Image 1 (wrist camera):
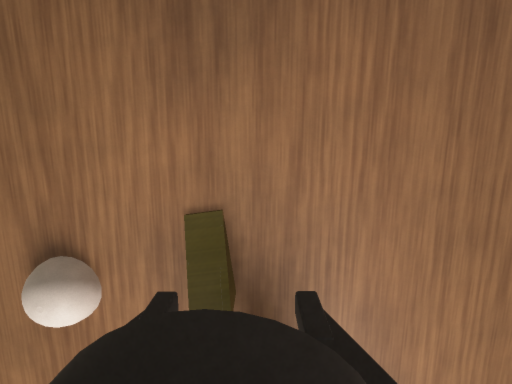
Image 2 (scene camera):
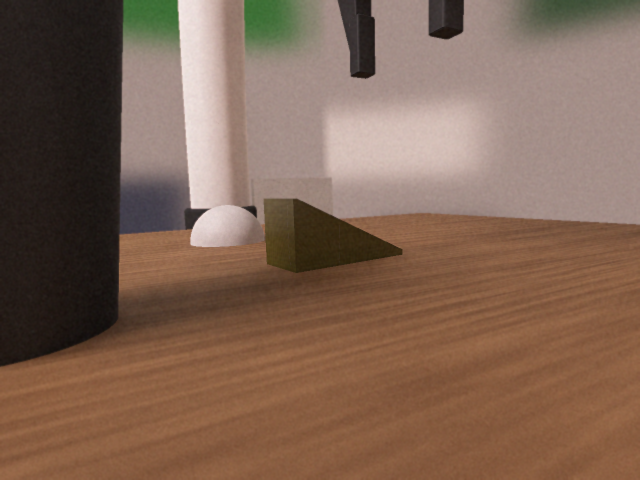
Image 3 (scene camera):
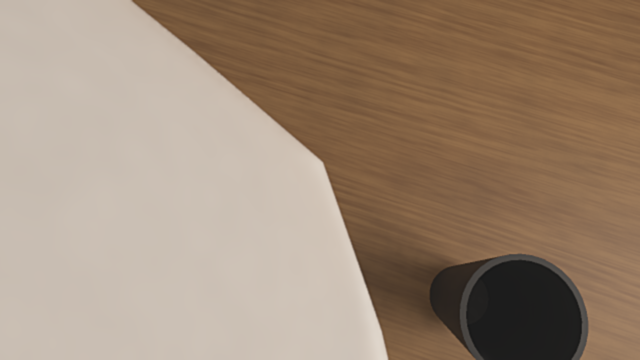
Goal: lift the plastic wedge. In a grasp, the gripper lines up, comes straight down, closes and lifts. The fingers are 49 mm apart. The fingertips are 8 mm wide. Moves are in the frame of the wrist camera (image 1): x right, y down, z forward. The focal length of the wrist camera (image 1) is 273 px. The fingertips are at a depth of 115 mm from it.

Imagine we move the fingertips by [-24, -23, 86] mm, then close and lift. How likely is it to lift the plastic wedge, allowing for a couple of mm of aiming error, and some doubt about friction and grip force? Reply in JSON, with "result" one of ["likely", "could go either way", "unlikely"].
{"result": "could go either way"}

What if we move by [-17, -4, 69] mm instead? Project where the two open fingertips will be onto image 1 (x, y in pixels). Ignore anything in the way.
[181, 254] and [254, 254]

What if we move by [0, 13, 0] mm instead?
[178, 334] and [294, 334]
